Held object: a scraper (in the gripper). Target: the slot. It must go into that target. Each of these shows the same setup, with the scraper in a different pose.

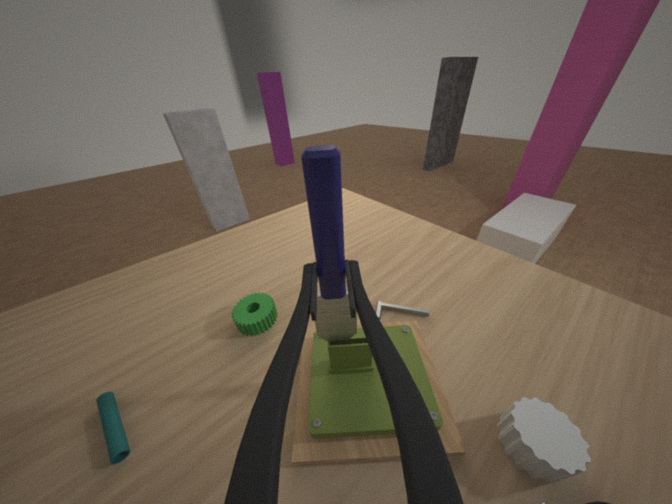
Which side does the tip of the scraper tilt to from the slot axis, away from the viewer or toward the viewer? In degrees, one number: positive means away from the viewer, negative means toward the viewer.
0

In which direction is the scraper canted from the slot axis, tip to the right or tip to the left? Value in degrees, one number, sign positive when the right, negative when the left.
0

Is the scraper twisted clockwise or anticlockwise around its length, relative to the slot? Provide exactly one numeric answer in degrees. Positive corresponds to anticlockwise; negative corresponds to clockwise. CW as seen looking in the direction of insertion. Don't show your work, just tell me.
1

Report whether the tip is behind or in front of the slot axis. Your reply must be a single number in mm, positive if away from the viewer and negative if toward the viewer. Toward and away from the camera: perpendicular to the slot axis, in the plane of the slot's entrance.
2
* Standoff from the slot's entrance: 0 mm

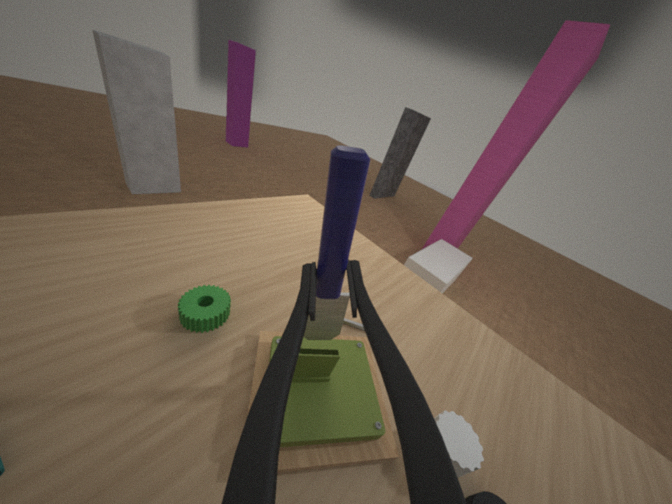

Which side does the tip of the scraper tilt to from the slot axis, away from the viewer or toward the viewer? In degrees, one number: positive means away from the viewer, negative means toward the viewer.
5

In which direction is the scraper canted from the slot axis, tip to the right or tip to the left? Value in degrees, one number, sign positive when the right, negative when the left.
8

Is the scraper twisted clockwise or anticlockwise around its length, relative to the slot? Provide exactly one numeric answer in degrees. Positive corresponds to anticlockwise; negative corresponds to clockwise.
-3

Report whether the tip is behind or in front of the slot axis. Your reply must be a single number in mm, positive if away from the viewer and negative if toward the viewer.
1
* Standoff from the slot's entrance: 11 mm

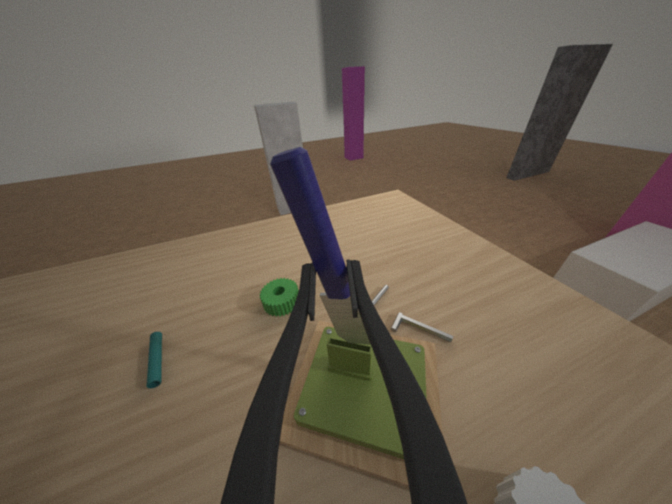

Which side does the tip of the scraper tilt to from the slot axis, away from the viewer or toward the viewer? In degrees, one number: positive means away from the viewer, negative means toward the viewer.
-3

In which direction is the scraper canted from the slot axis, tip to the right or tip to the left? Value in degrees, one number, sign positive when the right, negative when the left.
13

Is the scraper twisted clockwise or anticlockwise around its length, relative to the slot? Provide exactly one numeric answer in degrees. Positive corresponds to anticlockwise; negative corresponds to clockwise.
-1

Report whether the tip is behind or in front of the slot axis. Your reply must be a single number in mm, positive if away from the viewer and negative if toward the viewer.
-1
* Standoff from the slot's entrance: 4 mm

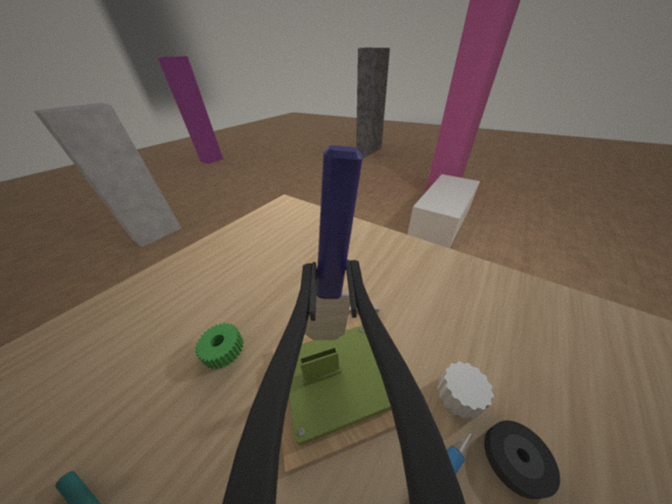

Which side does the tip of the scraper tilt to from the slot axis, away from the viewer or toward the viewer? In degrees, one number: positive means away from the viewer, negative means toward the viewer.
-2

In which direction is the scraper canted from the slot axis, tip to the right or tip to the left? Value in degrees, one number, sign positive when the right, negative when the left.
-8

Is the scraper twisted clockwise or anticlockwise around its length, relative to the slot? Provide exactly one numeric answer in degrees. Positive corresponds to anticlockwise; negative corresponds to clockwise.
-15

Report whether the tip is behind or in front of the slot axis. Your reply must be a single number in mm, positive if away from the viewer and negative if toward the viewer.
-5
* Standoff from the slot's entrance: 30 mm

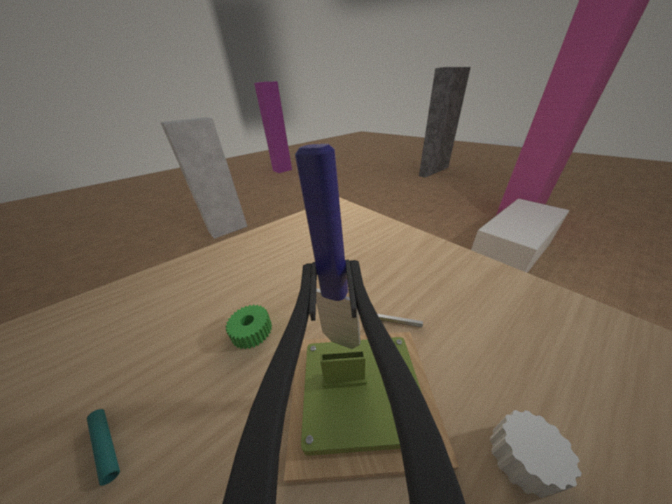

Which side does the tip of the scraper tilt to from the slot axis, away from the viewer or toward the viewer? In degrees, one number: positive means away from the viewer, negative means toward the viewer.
-2

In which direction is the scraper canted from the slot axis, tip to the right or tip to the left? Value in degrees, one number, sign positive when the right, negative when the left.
2

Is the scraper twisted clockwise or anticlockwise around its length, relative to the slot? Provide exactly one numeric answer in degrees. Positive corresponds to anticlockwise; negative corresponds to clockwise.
-28

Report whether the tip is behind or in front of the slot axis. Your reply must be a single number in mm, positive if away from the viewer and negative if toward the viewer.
3
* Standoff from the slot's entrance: 9 mm
